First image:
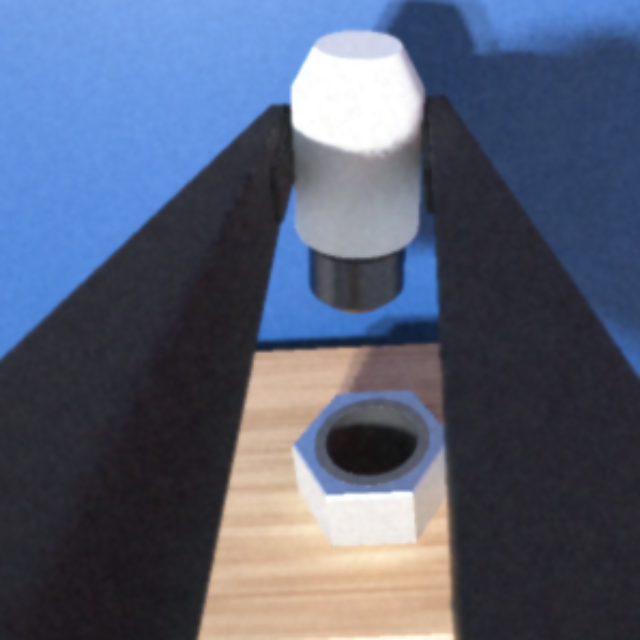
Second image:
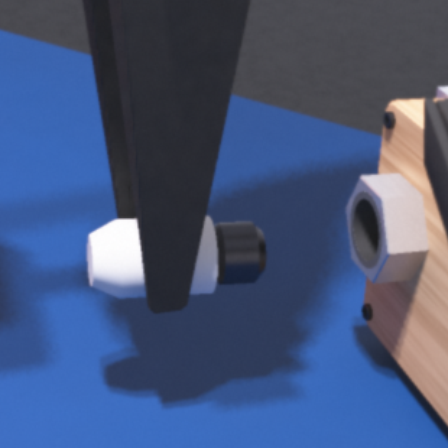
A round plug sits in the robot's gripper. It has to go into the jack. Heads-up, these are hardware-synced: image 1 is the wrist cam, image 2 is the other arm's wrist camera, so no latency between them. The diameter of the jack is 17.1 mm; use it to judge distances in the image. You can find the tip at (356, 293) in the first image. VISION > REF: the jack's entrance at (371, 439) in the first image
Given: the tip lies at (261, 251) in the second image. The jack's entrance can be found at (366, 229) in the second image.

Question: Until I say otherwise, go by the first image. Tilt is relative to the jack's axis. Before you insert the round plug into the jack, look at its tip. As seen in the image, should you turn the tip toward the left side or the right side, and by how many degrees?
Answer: The right side, 5 degrees
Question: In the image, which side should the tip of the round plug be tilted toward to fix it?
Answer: Right
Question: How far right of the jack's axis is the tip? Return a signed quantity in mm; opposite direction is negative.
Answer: 0.0
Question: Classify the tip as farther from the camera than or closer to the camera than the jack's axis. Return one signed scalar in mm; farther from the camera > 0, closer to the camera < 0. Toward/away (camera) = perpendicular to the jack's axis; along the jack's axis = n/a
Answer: 3.6
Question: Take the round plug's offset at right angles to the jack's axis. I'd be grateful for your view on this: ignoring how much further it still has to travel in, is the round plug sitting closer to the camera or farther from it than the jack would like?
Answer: farther
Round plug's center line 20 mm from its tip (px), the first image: (357, 192)
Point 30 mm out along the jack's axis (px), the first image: (358, 307)
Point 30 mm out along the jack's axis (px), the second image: (262, 239)
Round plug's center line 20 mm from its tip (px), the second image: (187, 255)
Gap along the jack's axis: 30.4 mm
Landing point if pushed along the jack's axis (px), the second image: (365, 242)
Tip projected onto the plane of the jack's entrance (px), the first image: (370, 425)
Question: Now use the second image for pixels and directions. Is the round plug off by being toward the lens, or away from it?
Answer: Away from the lens, 1.3 mm.
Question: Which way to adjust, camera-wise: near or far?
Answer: Near.
